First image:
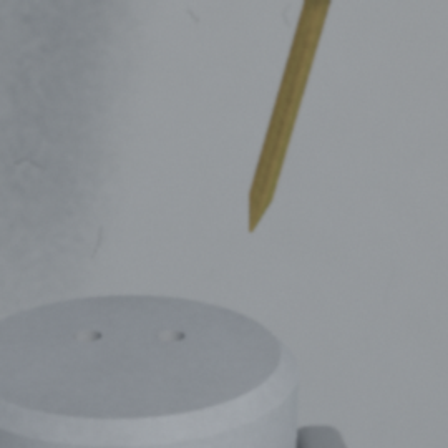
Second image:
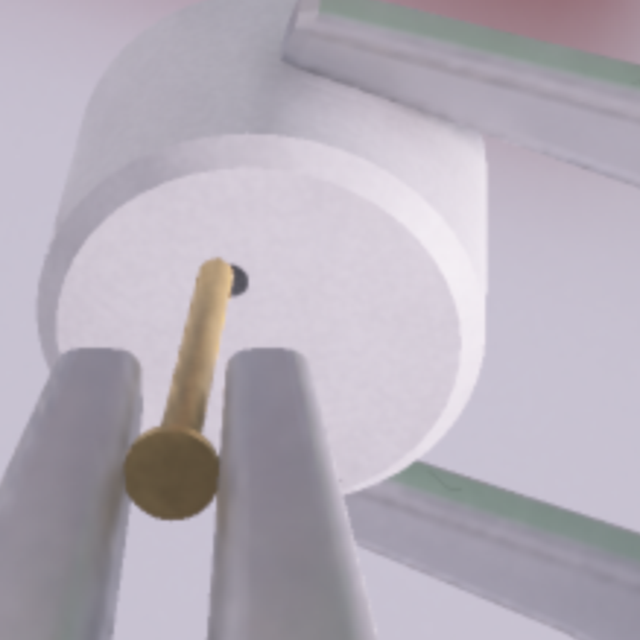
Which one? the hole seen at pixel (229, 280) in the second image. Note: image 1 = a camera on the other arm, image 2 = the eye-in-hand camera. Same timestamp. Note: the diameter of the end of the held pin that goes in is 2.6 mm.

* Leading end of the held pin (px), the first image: (250, 232)
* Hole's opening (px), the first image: (170, 335)
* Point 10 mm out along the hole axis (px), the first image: (169, 247)
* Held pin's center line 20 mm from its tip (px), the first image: (305, 43)
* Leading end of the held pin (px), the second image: (218, 259)
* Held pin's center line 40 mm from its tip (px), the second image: (174, 460)
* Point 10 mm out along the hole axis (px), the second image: (218, 352)
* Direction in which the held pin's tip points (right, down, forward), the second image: [0.02, -0.35, 0.93]
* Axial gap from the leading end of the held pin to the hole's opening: 10.8 mm
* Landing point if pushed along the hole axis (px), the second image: (231, 184)
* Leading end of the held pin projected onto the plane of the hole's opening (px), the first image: (249, 326)
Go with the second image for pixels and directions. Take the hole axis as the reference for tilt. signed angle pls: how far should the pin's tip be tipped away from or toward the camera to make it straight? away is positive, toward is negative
-15.6°
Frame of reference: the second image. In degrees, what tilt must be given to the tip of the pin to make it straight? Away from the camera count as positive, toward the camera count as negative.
-15.6°
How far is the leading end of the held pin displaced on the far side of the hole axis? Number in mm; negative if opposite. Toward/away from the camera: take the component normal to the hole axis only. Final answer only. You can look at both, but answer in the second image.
-9.0
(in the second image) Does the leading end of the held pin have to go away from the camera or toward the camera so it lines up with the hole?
Away
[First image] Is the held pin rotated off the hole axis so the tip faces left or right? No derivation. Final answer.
Left
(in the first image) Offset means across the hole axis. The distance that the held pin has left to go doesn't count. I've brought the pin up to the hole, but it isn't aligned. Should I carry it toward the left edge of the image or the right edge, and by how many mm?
The left edge, 8.6 mm
